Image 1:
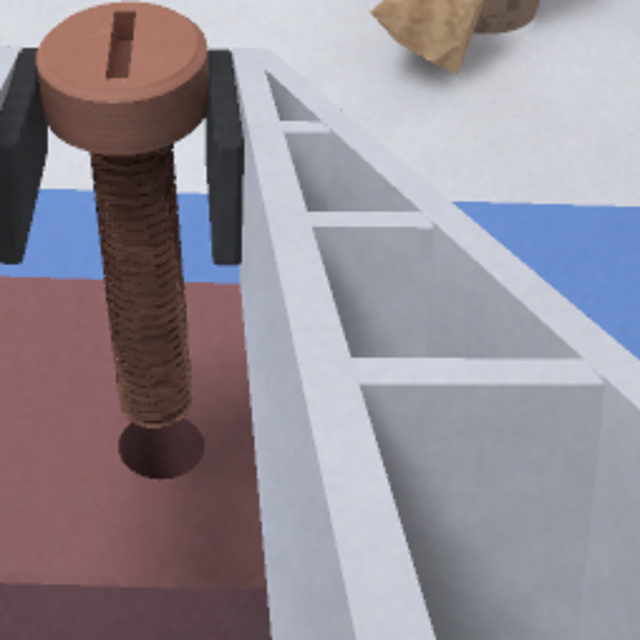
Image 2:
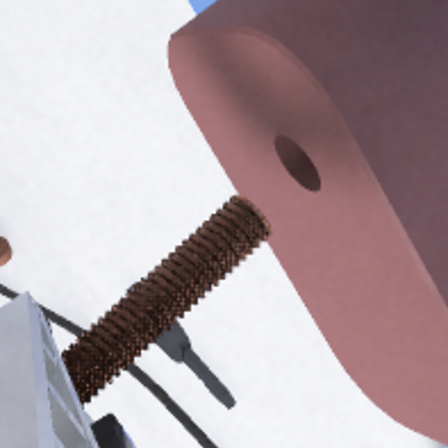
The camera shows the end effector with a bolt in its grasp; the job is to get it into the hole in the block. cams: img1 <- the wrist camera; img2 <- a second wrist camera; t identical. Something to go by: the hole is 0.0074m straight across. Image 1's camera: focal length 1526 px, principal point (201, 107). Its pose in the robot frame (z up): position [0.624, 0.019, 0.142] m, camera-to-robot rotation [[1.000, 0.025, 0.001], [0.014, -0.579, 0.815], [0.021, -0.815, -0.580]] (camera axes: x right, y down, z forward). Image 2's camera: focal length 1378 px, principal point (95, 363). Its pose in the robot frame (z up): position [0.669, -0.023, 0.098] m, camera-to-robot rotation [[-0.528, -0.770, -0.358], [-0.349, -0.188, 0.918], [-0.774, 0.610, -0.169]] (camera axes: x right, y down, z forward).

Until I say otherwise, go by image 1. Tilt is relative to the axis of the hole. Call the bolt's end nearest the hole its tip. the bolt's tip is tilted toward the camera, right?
no
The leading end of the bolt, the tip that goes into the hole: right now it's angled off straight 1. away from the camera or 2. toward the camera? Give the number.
1
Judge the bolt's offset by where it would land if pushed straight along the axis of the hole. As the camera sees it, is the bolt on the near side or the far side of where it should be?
the near side
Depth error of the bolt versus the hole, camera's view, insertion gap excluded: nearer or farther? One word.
nearer
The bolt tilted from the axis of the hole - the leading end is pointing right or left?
right
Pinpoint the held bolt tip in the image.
(155, 401)
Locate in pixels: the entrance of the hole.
(161, 445)
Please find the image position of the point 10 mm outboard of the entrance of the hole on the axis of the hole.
(162, 360)
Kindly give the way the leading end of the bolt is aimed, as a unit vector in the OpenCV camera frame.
[0.05, 0.80, 0.60]
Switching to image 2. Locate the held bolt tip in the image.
(252, 215)
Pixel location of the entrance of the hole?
(297, 163)
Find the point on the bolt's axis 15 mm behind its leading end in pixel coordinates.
(148, 310)
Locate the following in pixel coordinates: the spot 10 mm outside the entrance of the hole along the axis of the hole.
(226, 219)
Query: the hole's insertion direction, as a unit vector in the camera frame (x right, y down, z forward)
[0.77, -0.61, 0.17]
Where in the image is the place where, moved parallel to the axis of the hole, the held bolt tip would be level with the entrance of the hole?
(312, 168)
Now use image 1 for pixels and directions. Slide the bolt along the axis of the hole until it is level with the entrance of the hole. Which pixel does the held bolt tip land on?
(155, 472)
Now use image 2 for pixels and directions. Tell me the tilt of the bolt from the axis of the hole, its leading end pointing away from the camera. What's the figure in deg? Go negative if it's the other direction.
0
